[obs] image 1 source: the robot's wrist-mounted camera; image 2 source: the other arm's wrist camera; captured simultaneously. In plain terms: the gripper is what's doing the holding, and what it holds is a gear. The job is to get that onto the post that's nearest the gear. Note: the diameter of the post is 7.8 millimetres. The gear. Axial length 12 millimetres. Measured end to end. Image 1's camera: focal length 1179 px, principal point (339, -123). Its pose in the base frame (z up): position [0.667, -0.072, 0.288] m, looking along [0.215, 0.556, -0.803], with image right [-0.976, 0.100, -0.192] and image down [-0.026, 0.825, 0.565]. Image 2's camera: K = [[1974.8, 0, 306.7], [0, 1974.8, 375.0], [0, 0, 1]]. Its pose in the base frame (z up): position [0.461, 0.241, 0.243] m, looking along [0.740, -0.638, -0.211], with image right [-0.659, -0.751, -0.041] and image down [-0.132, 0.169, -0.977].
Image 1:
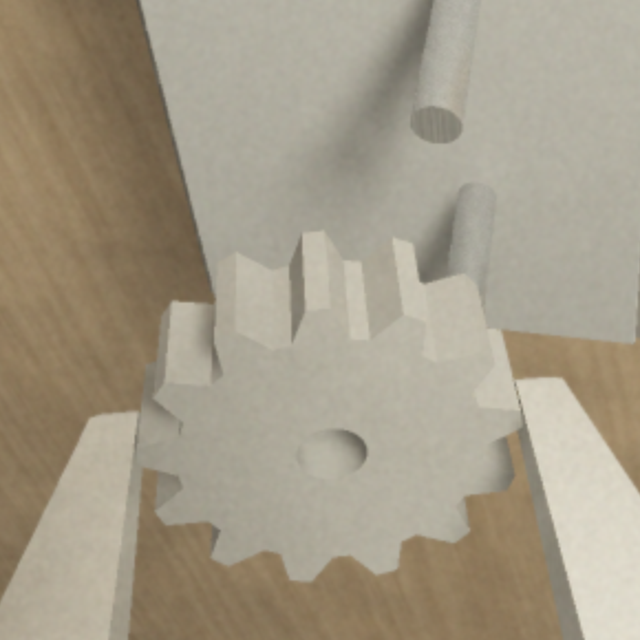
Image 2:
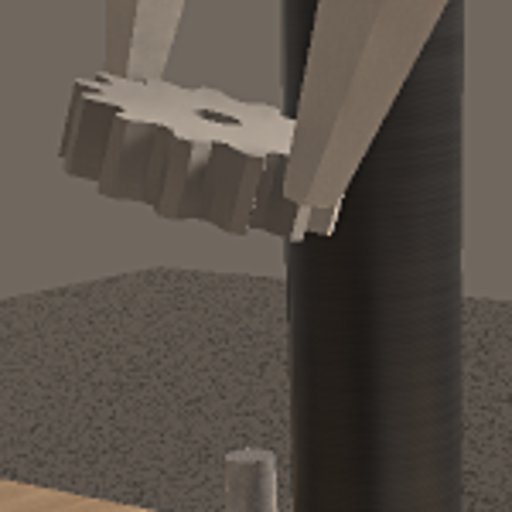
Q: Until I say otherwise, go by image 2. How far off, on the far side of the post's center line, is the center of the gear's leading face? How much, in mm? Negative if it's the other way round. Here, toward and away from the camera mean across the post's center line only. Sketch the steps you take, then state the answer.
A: Image 2: leading end at (197, 190), post at (249, 455)
Image 1: leading end at (326, 370), post at (436, 125)
Let g be the gap along the axis, d the offset away from image 2's camera, and s the offset to the right in image 2
s ≈ -5.8 mm
In image 2 it looks 40.7 mm out along the axis: 0.97 g + 0.25 d = 40.7
In image 1 it looks -8.0 mm across the axis (right is positive): -0.88 d + 0.48 s = -8.0
Solving: g = 40.4 mm, d = 5.9 mm
Answer: 5.9
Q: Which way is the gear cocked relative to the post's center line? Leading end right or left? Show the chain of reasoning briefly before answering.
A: Leading end at (197, 190)
10 mm back along its center line: (213, 128)
If it were straight, that would be at (194, 125)
The difference has a component of 18.9 px right
At about 6.62 px/mm, that's 18.9 / 6.62 = 2.9 mm
Its back end leans asin(2.9 / 10) = 17° that way, so its leading end points left
Answer: Left
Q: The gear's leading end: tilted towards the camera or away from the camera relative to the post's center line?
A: Away
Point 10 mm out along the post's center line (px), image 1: (427, 177)
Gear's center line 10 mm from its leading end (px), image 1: (331, 441)
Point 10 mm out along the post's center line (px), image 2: (246, 392)
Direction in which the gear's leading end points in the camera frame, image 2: [-0.25, 0.92, 0.30]
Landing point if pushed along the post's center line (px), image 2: (211, 448)
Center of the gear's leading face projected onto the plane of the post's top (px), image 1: (381, 125)
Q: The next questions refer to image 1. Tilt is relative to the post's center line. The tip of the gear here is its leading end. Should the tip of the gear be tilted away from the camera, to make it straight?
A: No
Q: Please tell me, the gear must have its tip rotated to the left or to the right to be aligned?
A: To the right.
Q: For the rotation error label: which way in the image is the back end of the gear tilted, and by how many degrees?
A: Right, 13°
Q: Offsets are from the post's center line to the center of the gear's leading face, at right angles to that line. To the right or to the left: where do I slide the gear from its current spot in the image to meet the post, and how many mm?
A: To the right, 7.9 mm
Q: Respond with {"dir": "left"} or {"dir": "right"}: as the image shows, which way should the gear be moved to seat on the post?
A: {"dir": "right"}
